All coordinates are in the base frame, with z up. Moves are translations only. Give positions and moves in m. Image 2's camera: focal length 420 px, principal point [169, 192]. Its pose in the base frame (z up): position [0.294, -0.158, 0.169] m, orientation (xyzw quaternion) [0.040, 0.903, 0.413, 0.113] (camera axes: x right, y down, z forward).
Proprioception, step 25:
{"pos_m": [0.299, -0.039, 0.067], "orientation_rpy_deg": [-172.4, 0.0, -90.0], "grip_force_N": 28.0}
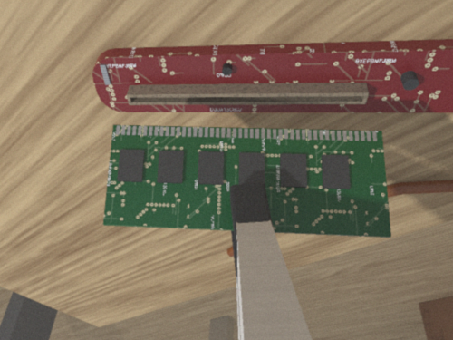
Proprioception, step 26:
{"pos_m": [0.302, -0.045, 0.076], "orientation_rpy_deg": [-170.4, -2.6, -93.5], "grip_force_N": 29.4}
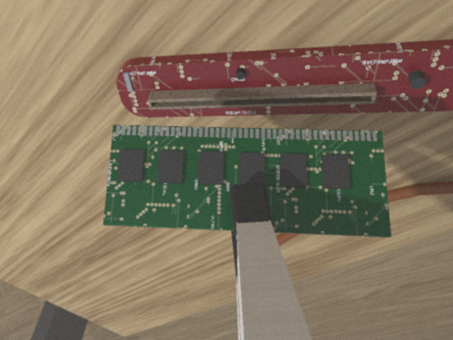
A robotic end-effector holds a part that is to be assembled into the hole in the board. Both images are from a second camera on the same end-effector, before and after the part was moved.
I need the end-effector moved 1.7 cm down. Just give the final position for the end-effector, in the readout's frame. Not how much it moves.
[0.302, -0.045, 0.059]
